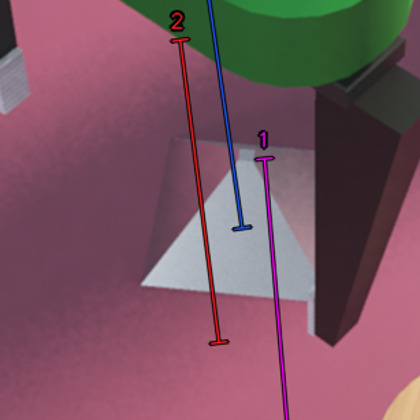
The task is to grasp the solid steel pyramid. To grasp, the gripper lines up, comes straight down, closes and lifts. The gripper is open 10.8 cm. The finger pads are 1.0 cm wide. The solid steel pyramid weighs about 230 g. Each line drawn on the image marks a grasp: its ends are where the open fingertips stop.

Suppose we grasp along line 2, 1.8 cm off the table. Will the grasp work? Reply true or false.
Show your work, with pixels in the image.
Open fingertips: (180, 40) and (219, 342)
Way in: clear.
The fingers overlap it by 0.4 cm from their tips.
They meet a corner or a slope.
That's too steep for friction to hold.
Answer: false
